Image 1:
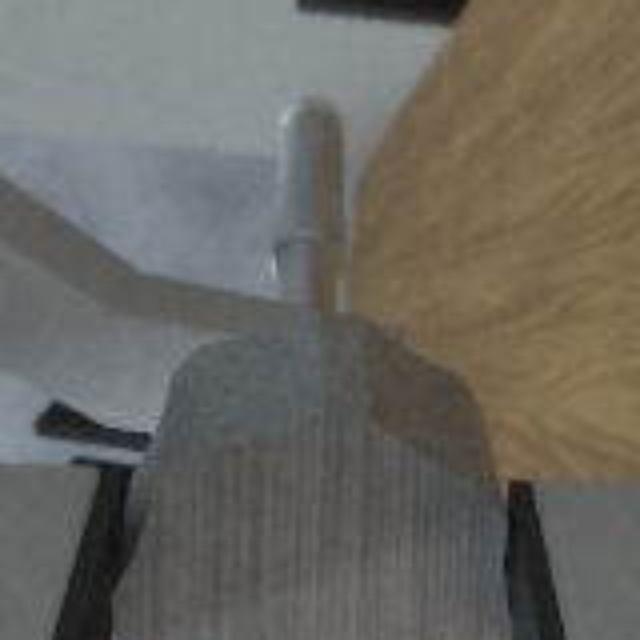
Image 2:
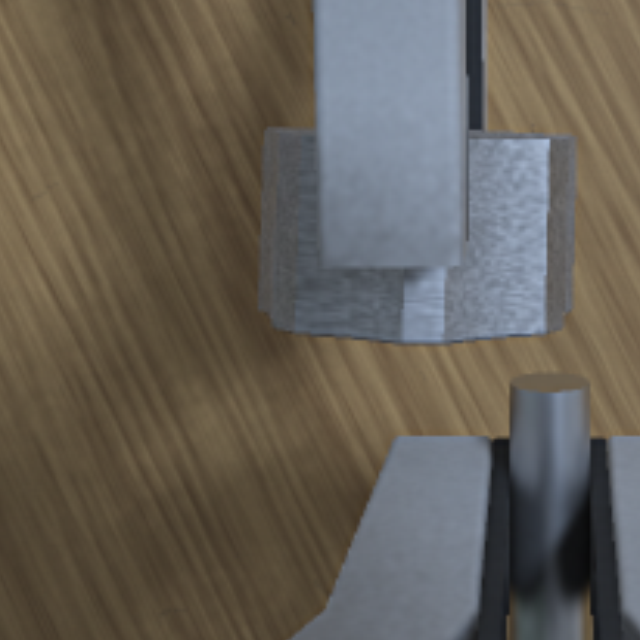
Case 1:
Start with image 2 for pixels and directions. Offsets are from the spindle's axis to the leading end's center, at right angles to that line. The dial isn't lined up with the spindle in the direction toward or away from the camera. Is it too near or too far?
Too far
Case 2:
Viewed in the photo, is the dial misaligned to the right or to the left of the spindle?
Left
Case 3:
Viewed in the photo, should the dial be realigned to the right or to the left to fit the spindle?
Right
